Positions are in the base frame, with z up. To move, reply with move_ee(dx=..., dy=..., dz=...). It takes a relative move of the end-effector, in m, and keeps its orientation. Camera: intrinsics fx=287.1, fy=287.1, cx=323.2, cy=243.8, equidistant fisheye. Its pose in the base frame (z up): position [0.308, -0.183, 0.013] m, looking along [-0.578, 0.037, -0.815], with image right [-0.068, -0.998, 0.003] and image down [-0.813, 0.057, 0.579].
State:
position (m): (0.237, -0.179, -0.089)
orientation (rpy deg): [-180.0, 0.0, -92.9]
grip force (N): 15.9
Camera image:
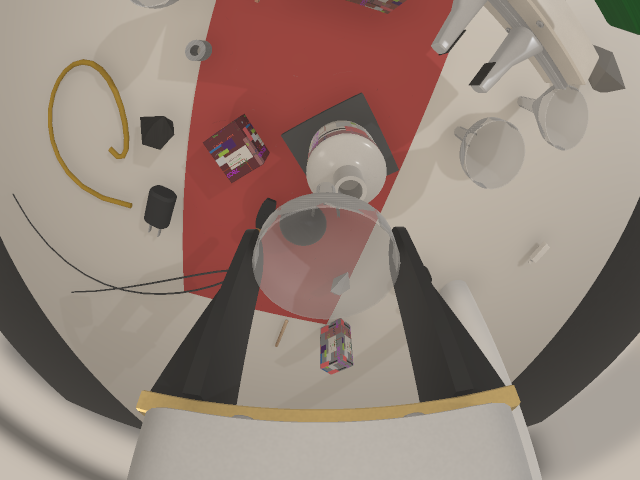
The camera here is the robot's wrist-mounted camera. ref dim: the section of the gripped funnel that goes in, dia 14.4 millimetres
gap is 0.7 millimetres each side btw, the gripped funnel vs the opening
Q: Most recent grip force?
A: 15.9 N
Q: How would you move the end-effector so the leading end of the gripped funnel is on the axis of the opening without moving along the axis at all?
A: move_ee(dx=-0.007, dy=-0.015, dz=0.000)
